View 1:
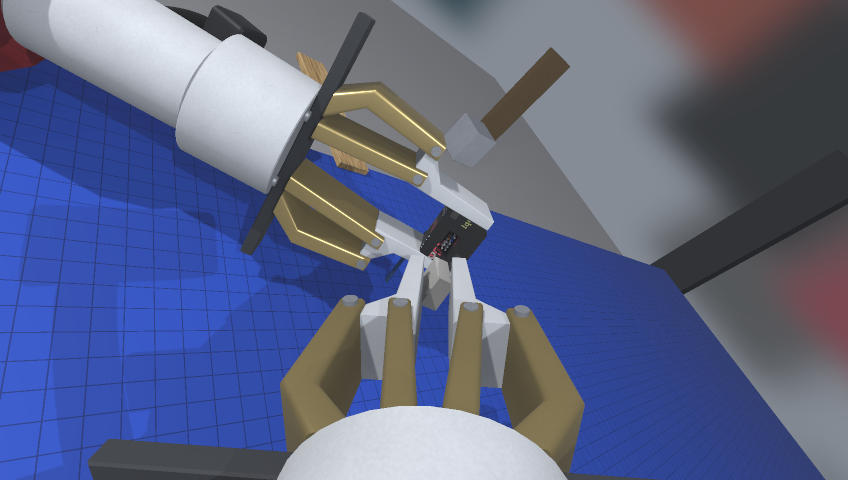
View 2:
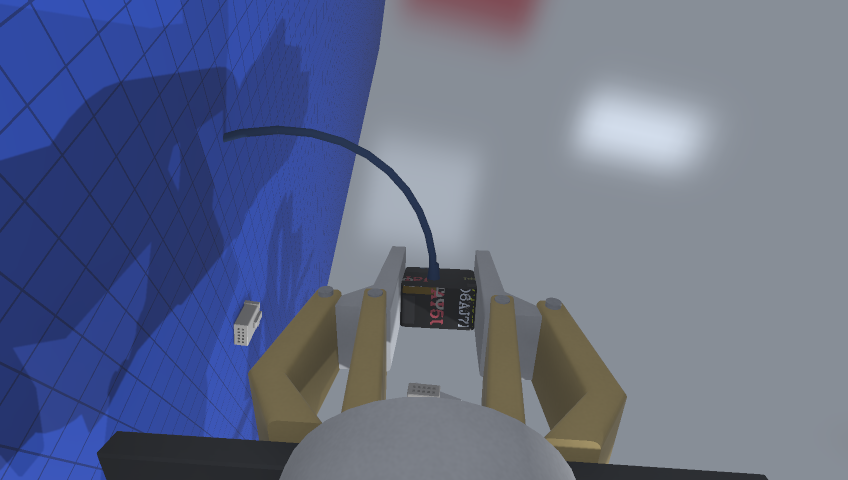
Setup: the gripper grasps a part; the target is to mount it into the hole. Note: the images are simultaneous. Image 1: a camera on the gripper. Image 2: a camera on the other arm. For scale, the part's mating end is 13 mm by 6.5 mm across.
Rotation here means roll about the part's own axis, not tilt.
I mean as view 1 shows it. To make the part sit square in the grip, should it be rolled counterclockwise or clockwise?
Counterclockwise

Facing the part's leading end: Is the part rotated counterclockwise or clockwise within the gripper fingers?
Counterclockwise

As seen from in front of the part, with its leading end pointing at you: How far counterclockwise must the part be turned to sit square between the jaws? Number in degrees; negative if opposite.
-29

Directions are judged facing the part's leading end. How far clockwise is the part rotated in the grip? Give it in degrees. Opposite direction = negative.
-29

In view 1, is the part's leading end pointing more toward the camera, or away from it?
Away
